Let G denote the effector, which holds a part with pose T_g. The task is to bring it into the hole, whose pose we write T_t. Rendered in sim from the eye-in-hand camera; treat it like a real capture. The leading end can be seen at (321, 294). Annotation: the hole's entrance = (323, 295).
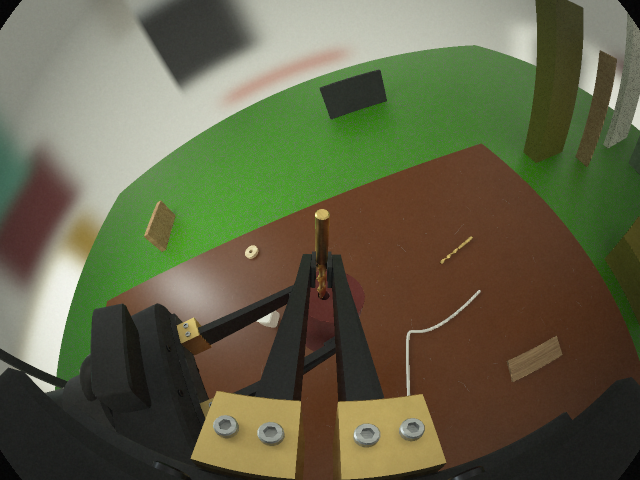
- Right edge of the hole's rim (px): (329, 295)
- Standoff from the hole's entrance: 0.9 mm
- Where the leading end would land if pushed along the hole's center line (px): (321, 295)
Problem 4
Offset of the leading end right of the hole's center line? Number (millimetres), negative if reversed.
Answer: -1.8
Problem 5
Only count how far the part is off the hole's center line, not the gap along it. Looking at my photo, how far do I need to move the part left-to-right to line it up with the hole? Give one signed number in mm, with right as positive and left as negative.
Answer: +1.8 mm
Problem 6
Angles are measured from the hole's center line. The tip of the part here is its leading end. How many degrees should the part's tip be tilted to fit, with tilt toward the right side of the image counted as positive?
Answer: -2°
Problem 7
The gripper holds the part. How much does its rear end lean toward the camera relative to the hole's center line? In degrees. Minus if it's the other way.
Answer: 15
